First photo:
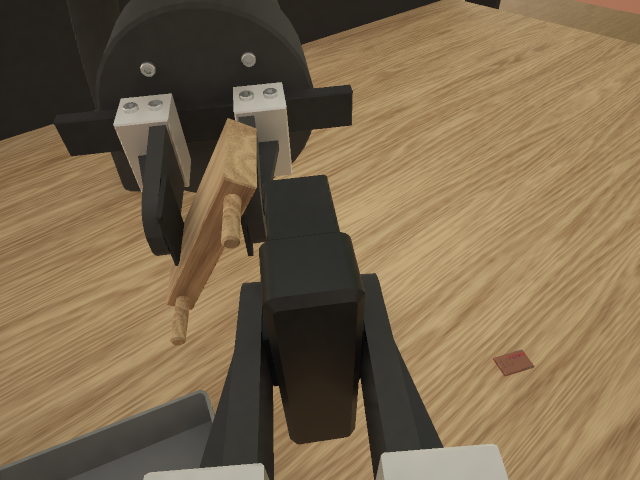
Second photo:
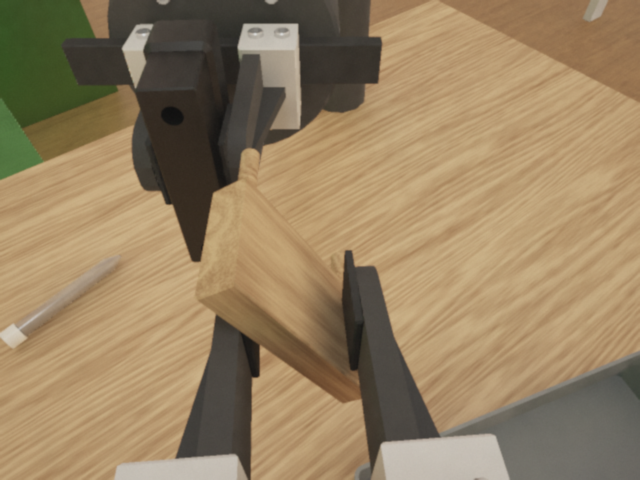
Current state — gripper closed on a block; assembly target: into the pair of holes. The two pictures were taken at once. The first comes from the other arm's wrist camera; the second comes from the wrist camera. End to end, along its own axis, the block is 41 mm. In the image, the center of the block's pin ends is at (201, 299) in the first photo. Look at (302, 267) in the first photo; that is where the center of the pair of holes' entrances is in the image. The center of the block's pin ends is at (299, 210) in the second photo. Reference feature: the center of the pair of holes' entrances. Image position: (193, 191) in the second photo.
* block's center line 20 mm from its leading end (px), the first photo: (206, 240)
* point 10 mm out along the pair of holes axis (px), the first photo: (298, 236)
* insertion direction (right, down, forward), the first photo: [0.13, 0.72, -0.68]
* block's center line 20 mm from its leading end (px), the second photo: (299, 272)
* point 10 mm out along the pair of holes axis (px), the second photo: (188, 220)
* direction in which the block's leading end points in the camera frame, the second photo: [-0.03, -0.75, 0.66]
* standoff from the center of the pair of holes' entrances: 0 mm
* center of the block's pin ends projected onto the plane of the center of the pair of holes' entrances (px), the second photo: (299, 209)
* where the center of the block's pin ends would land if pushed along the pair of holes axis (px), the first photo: (200, 300)

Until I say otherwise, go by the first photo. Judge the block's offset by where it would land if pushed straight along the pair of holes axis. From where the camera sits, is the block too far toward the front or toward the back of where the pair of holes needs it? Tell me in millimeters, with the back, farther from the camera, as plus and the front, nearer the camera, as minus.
+11 mm

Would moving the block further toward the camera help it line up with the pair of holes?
Yes

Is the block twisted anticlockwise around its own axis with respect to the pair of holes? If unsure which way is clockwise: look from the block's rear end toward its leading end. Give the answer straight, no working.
yes

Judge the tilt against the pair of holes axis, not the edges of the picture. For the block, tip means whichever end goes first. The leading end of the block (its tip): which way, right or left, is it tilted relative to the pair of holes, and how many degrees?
Left, 2°

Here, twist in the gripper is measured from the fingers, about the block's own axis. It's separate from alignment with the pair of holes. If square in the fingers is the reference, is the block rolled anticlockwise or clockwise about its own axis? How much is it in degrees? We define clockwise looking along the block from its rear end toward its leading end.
29° anticlockwise

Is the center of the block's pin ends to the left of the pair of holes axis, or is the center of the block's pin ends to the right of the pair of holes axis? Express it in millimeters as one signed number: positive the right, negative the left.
-24

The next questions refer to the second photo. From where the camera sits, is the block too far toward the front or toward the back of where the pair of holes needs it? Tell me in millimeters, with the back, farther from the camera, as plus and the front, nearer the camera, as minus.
+4 mm

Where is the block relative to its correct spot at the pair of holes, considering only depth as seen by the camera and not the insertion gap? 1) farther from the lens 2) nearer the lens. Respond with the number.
1
